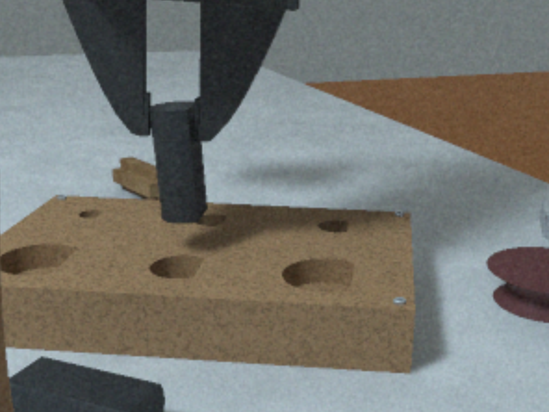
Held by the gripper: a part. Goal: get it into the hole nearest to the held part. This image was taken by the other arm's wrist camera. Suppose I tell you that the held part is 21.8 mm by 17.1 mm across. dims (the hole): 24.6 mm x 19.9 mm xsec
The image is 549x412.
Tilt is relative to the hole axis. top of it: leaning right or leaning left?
left
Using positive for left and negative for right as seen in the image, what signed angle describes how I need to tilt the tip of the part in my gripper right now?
3.1°
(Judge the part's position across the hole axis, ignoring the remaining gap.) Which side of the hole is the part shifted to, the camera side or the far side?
The far side, 19 mm.
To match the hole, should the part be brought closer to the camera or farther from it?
Closer
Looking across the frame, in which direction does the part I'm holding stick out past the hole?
To the right.
